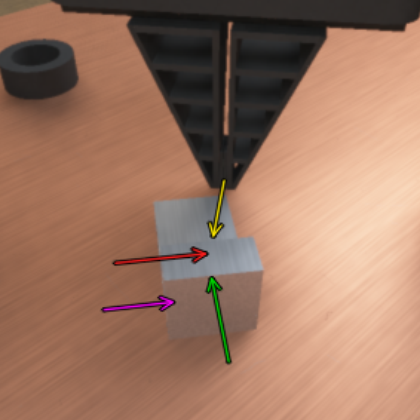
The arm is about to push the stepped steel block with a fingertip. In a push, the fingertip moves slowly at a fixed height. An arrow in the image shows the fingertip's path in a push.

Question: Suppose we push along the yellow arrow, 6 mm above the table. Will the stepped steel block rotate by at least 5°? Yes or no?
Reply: No
